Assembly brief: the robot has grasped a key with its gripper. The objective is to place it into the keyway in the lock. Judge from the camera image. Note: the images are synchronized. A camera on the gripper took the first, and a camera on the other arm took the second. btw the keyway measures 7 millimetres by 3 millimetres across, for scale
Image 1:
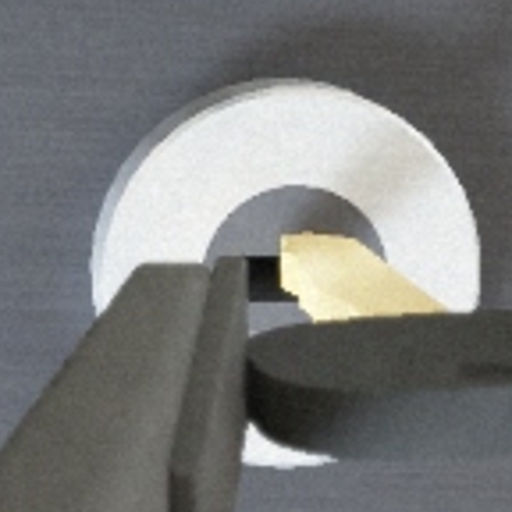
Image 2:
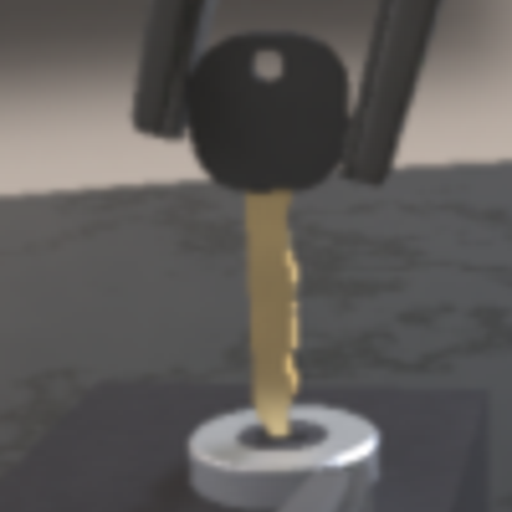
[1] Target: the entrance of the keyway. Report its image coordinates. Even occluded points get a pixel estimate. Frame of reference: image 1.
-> (295, 279)

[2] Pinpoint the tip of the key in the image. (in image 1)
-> (295, 252)

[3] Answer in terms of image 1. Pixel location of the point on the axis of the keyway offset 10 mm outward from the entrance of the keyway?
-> (324, 305)

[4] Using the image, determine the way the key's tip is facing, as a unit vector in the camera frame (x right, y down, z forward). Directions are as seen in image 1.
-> [-0.23, -0.15, 0.96]

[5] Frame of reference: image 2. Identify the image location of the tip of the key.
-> (281, 432)

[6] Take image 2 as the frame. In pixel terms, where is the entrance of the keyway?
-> (282, 435)

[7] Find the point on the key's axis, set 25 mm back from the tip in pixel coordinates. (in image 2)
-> (273, 247)

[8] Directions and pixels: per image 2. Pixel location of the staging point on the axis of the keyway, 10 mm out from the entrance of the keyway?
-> (279, 363)

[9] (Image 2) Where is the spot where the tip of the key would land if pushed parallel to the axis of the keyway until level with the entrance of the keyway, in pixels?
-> (281, 440)

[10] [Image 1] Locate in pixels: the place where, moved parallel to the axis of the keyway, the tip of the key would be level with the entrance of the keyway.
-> (292, 249)

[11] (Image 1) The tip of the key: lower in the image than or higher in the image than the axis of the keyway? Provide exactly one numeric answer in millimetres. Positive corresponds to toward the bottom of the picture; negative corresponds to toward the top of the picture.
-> -2.0

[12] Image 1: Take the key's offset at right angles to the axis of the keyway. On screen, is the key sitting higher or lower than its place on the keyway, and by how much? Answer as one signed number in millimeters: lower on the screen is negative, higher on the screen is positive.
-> +2.0 mm

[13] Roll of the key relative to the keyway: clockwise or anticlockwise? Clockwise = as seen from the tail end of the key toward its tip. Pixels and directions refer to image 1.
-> anticlockwise
